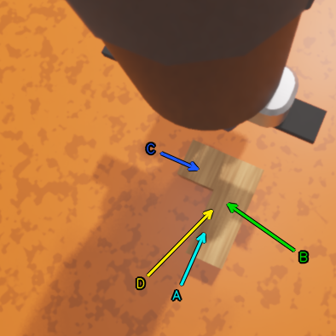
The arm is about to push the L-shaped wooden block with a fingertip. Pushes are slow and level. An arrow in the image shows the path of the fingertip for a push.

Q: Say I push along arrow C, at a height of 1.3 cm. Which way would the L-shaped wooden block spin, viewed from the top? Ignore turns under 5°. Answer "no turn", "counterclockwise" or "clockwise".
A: clockwise
